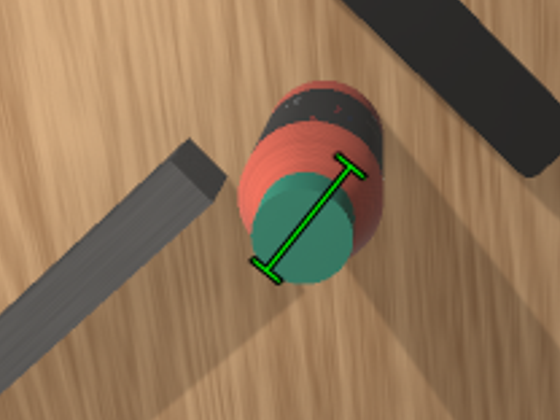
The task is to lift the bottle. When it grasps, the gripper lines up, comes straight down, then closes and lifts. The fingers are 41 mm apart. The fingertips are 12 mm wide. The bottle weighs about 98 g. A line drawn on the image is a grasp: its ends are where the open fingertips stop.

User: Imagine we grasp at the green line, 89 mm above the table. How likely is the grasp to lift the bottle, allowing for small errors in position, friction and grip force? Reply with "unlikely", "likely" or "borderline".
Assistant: likely
